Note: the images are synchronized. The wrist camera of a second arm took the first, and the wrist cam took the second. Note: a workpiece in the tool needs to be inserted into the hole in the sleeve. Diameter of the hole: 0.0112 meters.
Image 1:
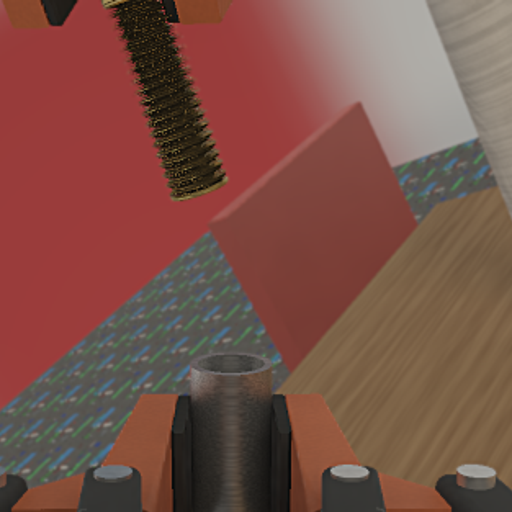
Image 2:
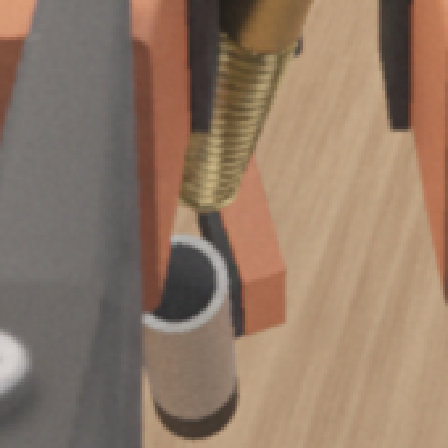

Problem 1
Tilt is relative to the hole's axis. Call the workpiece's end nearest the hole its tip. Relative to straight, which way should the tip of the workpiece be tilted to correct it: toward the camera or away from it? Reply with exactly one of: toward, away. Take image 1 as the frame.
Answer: toward
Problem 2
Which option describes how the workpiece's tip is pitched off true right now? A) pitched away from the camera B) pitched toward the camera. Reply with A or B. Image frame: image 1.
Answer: A
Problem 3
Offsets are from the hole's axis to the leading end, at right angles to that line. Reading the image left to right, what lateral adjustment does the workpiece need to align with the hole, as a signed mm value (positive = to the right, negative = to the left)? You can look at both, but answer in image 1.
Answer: +4.8 mm
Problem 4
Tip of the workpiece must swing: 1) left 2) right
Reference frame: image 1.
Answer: 1
